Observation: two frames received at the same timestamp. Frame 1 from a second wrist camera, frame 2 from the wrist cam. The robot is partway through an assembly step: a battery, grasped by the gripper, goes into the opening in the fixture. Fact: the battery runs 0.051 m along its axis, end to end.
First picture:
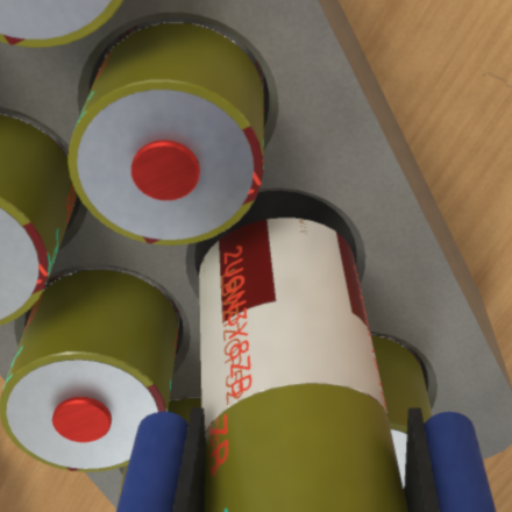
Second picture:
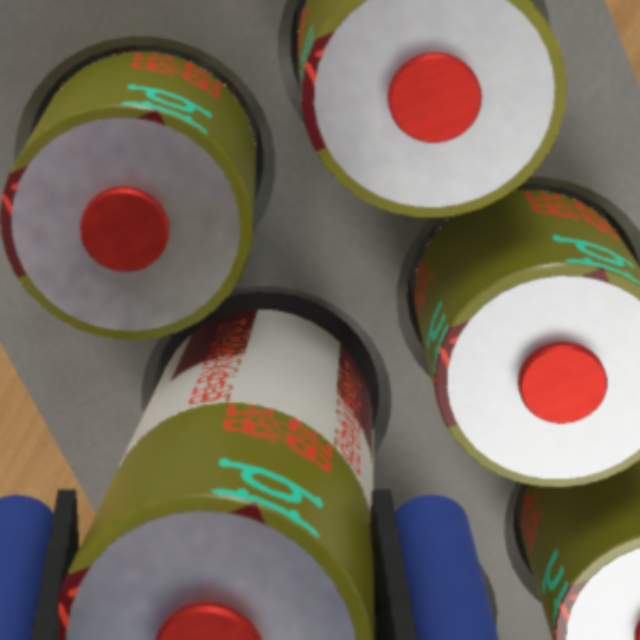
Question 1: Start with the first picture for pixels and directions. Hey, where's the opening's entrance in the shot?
(276, 263)
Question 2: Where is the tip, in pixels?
(277, 271)
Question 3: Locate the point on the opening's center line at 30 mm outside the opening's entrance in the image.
(278, 401)
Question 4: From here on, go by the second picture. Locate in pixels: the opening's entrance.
(265, 400)
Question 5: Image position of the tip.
(263, 414)
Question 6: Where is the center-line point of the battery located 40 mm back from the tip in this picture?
(224, 589)
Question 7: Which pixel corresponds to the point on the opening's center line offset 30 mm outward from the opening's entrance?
(263, 567)
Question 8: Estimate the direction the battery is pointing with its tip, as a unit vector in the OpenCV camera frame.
[0.12, -0.06, 0.99]
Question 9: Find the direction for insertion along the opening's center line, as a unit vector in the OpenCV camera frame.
[0.04, -0.25, 0.97]
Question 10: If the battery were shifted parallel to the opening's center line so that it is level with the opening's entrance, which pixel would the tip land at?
(264, 403)
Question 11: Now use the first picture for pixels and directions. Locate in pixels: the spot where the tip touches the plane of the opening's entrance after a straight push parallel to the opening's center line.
(277, 262)
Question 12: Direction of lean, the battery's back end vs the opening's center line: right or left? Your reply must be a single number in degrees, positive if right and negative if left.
4
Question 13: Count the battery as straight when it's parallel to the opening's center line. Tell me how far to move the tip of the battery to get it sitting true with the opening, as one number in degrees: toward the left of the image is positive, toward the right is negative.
-4°
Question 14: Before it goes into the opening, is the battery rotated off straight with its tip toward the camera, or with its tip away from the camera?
It's rotated with its tip toward the camera.
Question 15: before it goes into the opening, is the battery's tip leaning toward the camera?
yes
